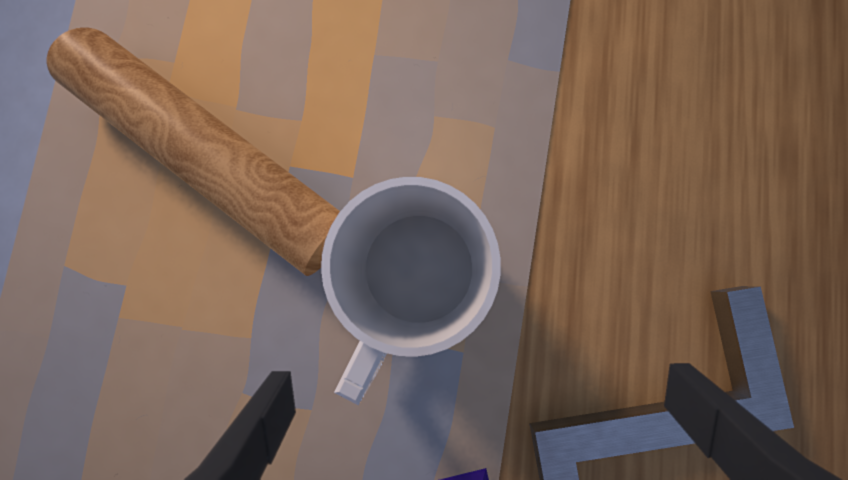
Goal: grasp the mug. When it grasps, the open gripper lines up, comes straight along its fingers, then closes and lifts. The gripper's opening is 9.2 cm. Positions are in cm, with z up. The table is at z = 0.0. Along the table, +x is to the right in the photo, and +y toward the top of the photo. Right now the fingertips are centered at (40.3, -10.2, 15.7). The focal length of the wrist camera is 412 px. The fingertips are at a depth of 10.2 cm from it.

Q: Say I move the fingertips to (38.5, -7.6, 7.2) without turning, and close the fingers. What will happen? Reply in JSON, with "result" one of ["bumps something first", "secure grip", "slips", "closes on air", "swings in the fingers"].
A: {"result": "secure grip"}

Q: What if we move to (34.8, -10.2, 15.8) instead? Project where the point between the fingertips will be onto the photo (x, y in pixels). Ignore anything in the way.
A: (258, 388)

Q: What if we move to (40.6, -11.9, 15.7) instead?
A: (490, 461)

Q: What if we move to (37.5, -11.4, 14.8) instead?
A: (371, 425)

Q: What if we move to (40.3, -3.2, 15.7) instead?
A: (475, 112)

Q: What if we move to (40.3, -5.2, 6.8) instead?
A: (457, 228)

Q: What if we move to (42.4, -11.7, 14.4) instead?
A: (551, 433)

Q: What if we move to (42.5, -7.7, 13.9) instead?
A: (544, 286)

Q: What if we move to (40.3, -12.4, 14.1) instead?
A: (472, 453)
